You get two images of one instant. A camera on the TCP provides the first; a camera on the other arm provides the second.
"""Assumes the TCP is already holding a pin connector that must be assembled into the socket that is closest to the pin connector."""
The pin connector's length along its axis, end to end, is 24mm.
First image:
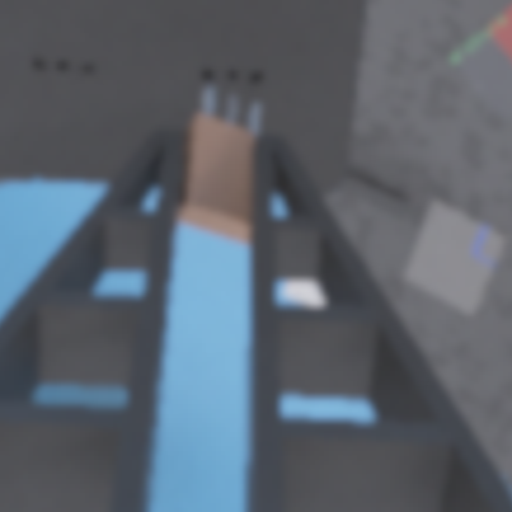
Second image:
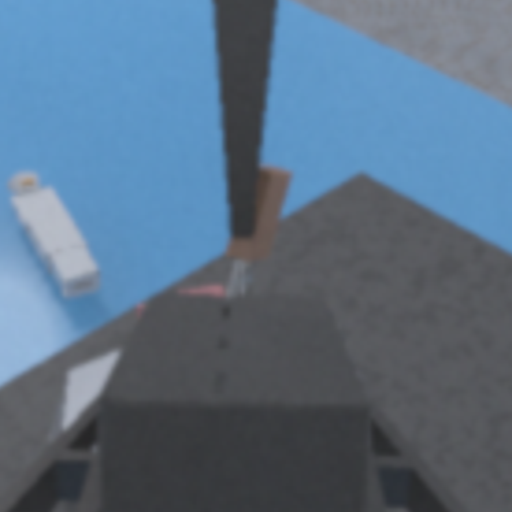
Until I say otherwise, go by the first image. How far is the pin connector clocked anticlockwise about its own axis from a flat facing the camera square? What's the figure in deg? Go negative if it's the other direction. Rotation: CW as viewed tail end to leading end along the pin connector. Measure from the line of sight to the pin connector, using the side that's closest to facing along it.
-20

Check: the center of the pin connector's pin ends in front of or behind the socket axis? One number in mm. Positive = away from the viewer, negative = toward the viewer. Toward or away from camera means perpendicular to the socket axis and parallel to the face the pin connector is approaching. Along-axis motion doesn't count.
+2

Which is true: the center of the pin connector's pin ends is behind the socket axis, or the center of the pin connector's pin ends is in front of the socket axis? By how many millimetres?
behind, 2 mm

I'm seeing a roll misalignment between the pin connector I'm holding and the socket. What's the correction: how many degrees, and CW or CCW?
21° CCW

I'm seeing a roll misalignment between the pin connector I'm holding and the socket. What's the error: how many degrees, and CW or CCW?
21° CW

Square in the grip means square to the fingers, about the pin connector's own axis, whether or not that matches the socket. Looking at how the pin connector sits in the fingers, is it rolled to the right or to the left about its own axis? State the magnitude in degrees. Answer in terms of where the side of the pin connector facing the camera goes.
right, 21 degrees

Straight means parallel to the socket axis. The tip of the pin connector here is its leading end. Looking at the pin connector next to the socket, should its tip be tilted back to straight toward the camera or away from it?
Its tip should be tilted back away from the camera.

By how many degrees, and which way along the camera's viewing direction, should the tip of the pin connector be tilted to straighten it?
14° away from the camera
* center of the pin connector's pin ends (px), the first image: [232, 98]
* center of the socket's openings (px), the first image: [232, 76]
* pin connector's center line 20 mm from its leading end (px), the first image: [223, 202]
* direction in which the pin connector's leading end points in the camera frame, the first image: [0.05, -0.68, 0.73]
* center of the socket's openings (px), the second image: [225, 311]
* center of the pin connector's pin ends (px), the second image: [236, 295]
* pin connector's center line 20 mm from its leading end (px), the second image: [265, 190]
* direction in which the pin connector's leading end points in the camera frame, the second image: [-0.27, 0.93, 0.25]
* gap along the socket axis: 3 mm
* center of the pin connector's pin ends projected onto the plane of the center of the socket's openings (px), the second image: [235, 311]
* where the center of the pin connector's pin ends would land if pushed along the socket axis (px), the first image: [233, 88]
